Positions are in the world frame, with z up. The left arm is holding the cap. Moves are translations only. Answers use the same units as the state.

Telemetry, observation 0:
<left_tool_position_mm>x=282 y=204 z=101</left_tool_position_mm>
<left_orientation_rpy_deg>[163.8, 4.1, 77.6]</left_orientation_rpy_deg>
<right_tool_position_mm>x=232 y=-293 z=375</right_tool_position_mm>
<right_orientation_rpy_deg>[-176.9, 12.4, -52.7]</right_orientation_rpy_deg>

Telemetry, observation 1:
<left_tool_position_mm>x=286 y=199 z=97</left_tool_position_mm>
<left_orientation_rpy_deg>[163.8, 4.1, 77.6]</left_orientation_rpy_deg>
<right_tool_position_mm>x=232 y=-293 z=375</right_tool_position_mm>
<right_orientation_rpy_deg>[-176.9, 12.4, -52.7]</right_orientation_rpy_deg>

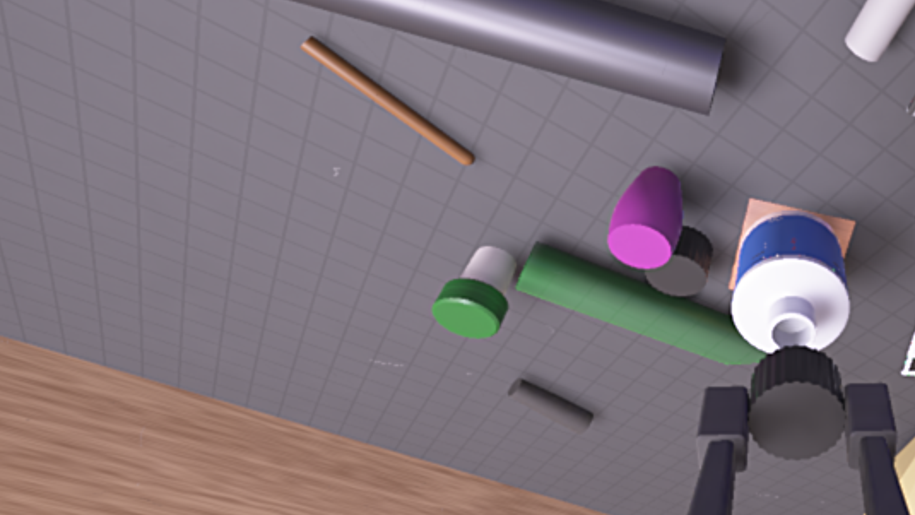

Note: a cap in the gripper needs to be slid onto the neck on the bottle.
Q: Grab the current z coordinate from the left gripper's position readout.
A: 97 mm

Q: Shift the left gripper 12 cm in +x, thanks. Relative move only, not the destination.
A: x=120 y=0 z=0
